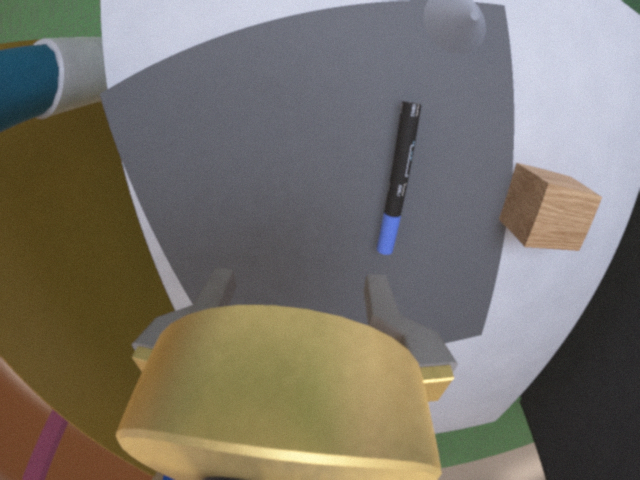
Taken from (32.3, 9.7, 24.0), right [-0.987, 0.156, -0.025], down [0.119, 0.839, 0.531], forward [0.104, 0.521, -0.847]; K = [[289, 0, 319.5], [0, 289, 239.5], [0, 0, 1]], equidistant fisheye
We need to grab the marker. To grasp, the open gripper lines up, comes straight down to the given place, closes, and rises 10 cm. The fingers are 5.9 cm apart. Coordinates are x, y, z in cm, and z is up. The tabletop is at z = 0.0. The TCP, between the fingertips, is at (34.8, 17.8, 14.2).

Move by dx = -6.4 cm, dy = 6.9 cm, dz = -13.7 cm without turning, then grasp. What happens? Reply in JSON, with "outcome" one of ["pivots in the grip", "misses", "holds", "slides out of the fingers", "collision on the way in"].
{"outcome": "holds"}
